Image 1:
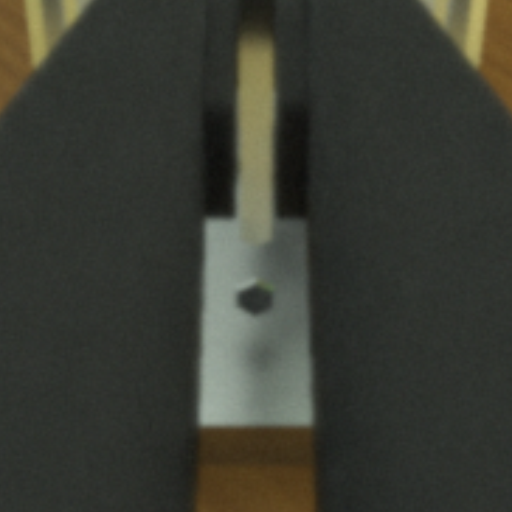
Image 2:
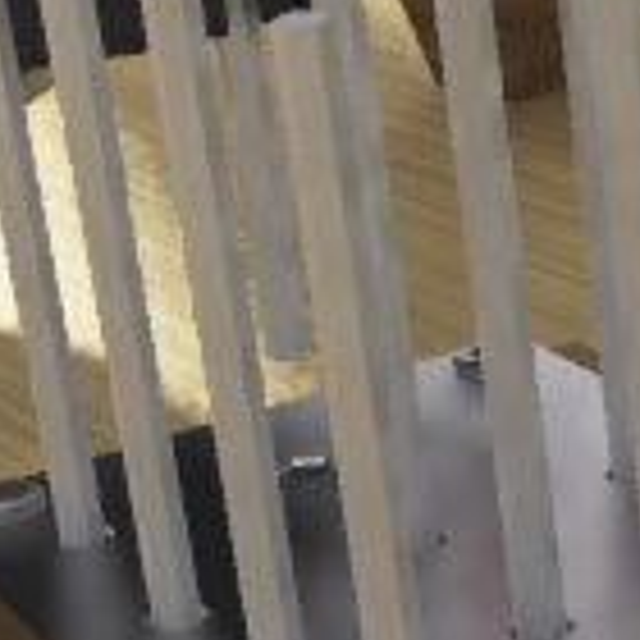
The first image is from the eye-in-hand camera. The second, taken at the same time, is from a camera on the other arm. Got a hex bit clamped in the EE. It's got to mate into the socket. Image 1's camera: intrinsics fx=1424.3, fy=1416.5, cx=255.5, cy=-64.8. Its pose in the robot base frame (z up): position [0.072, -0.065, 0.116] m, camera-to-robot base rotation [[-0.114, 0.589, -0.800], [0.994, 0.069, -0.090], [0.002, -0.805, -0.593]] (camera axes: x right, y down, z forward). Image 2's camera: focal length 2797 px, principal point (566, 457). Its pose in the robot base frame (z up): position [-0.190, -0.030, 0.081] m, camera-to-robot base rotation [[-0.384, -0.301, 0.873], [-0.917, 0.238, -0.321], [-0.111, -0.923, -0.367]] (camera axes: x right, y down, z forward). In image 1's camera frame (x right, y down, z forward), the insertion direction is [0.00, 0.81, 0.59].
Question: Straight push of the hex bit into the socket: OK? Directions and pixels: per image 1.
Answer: Yes. It's lined up and straight, so guide it straight in.
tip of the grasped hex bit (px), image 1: (256, 234)
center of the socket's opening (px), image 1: (255, 297)
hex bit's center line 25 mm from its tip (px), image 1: (256, 20)
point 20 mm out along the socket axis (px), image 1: (255, 142)
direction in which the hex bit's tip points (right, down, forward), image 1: [0.00, 0.80, 0.59]
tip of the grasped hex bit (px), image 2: (288, 354)
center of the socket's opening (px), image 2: (306, 469)
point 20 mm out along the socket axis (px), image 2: (263, 192)
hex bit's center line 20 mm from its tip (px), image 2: (243, 68)
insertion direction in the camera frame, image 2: [0.11, 0.92, 0.37]
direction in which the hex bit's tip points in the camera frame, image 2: [0.11, 0.92, 0.37]
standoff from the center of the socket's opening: 8.5 mm
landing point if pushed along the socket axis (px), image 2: (306, 469)
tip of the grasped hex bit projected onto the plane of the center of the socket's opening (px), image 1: (255, 296)
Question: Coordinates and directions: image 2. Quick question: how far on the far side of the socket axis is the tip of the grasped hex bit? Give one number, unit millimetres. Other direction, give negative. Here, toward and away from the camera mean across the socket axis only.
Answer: -0.1
